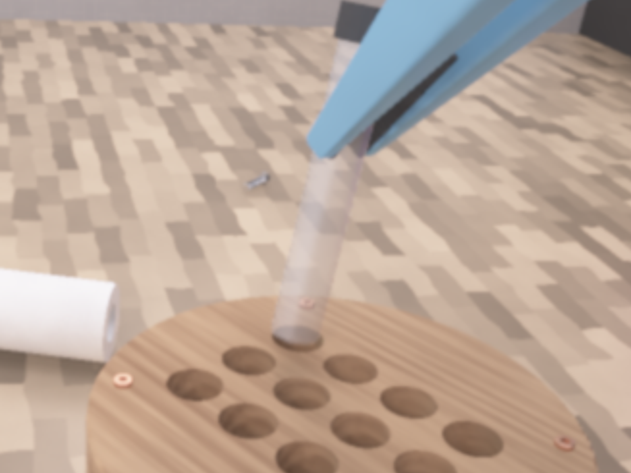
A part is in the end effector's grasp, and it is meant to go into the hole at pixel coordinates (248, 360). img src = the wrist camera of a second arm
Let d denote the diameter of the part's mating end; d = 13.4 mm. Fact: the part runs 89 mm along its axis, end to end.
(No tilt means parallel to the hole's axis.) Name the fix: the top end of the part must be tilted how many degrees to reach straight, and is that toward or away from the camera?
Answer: 10 degrees toward the camera

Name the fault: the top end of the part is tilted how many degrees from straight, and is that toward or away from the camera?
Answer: 10 degrees away from the camera

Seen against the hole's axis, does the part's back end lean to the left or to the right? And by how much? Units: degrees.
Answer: right, 6 degrees

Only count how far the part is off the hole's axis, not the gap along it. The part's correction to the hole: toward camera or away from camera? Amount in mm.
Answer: Toward camera, 4 mm.

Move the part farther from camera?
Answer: No

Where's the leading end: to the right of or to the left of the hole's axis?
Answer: right

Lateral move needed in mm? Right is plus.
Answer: -12 mm

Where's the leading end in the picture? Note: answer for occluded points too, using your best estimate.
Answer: (294, 336)

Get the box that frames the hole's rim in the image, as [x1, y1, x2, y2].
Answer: [221, 345, 276, 375]

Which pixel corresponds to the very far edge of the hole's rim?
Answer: (251, 346)

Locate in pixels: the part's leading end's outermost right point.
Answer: (315, 341)

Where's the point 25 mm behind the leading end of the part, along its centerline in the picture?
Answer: (314, 251)

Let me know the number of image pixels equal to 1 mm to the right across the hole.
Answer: 3.6

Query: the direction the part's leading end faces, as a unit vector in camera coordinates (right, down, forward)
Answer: [-0.19, 0.92, 0.35]

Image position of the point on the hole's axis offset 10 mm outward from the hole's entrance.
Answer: (252, 329)

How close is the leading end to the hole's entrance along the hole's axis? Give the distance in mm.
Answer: 7 mm

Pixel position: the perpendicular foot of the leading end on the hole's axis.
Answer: (251, 338)

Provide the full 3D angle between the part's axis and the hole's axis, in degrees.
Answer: 12 degrees
